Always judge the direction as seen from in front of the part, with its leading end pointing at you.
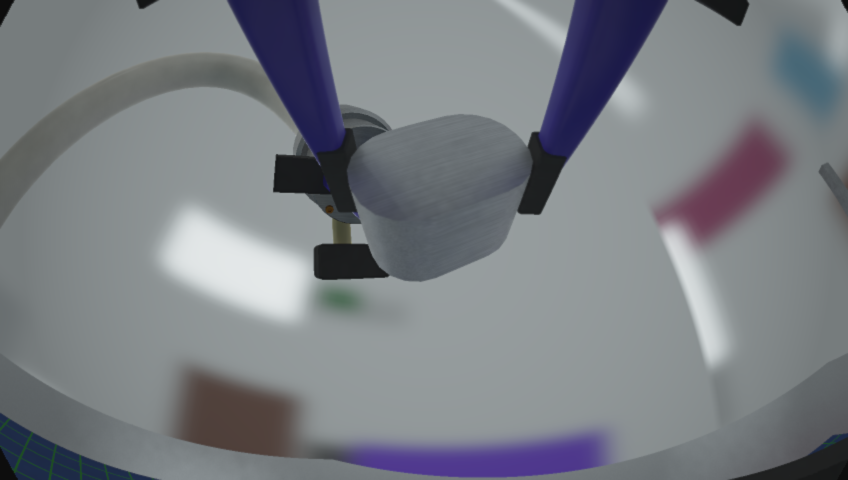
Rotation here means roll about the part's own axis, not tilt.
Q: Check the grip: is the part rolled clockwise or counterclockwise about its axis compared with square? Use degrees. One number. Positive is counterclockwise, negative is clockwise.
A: -25
